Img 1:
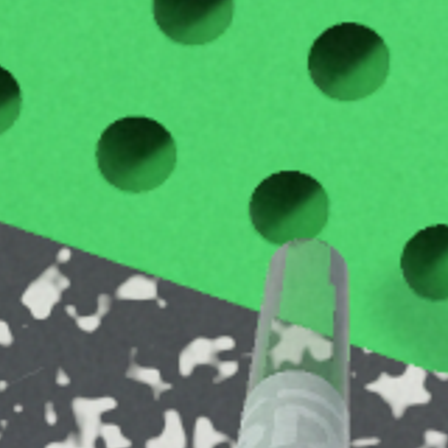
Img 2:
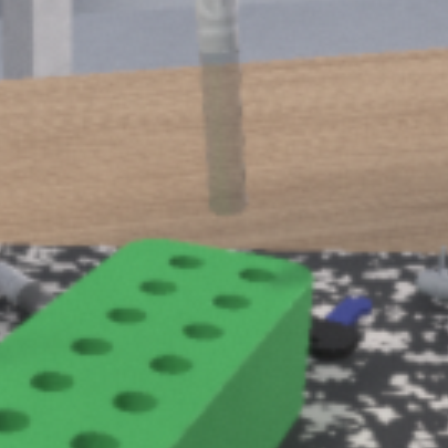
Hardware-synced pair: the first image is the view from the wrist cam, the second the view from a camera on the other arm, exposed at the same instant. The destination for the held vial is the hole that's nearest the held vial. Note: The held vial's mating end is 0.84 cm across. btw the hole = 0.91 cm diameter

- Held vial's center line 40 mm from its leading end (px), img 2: [218, 37]

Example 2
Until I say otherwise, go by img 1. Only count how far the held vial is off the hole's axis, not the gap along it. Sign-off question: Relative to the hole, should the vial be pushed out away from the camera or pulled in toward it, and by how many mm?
Out away from the camera, 1.7 mm
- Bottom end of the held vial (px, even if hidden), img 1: [308, 276]
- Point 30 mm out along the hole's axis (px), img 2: [238, 178]
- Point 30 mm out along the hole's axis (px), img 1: [304, 326]
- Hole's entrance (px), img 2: [231, 301]
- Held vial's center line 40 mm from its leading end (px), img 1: [294, 433]
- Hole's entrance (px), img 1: [289, 209]
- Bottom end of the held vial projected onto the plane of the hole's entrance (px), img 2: [223, 299]

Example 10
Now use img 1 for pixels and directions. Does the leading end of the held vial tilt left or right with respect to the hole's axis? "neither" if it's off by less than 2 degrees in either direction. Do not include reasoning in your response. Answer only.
Right

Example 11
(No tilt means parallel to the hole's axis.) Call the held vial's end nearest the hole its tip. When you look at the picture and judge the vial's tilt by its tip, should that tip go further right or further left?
The tip should go further left.

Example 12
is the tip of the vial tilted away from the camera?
yes

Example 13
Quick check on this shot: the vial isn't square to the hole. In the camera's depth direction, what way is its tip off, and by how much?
Away from the camera, 7°
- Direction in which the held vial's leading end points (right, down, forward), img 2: [0.12, 0.90, 0.43]
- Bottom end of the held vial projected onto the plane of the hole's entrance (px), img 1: [296, 193]
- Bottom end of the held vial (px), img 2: [228, 208]
